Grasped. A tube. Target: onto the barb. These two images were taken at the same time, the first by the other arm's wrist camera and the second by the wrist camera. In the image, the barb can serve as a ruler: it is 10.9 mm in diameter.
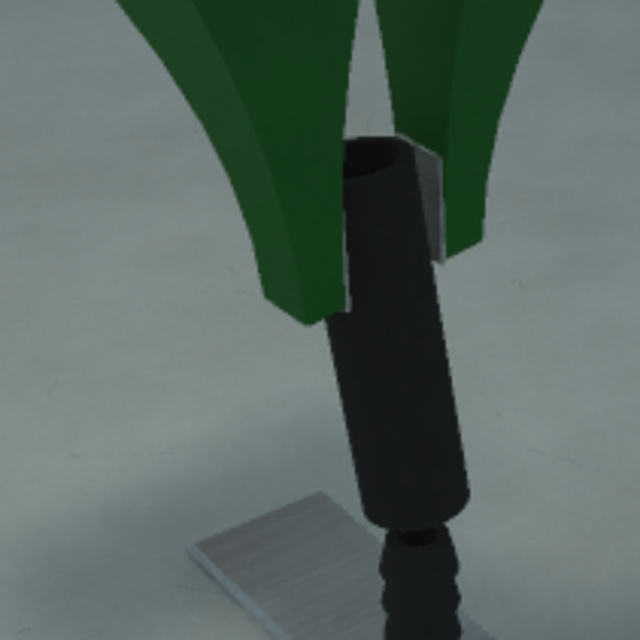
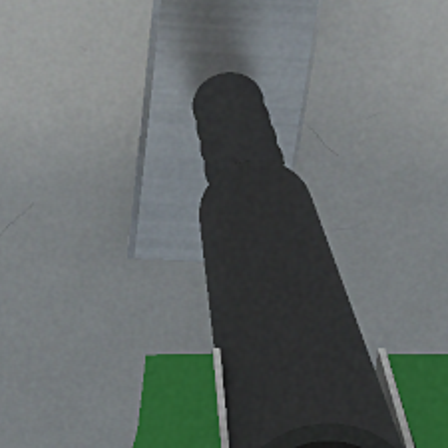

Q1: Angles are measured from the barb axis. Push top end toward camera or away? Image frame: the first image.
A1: toward
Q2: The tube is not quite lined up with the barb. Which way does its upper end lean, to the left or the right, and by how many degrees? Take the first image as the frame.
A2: To the left, 6°
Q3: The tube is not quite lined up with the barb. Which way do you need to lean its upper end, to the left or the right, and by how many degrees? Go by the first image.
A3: To the right, 6°
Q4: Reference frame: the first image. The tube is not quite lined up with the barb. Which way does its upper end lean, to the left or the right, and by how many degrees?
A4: To the left, 6°
